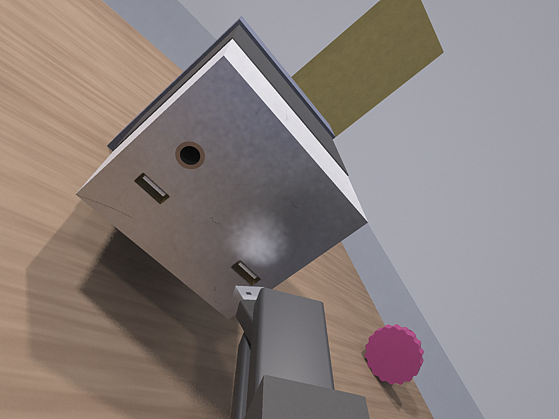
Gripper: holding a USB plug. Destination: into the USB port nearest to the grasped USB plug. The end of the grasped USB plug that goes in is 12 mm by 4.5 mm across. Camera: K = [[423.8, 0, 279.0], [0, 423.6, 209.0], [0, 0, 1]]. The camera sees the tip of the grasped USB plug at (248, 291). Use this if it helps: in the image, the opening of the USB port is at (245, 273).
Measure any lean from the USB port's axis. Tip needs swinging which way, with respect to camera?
Toward the camera.

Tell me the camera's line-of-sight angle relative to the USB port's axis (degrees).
37°

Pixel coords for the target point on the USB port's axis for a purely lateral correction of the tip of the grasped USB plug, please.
(245, 290)

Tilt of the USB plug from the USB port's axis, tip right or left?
Left

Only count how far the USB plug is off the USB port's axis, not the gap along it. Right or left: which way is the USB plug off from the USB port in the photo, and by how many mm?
Right, 1.4 mm

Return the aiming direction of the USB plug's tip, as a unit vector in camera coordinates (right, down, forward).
[-0.39, -0.33, 0.86]

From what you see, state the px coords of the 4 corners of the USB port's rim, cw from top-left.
(230, 267), (239, 260), (260, 279), (251, 285)

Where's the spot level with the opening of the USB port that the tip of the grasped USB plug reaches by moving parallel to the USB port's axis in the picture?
(249, 274)

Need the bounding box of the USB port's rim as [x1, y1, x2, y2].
[230, 260, 260, 285]

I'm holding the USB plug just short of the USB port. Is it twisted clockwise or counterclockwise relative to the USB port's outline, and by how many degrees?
Counterclockwise, 32 degrees.

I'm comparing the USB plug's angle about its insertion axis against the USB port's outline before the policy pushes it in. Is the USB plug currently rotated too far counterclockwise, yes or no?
Yes.
